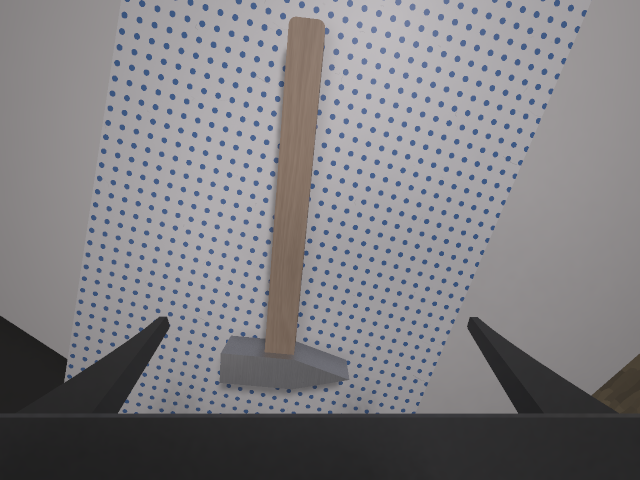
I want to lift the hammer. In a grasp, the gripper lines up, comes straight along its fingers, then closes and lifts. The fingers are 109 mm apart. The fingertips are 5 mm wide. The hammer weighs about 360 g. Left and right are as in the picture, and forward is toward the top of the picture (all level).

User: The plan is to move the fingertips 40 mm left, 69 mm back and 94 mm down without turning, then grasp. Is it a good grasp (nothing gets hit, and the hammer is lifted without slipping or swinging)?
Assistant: Yes.
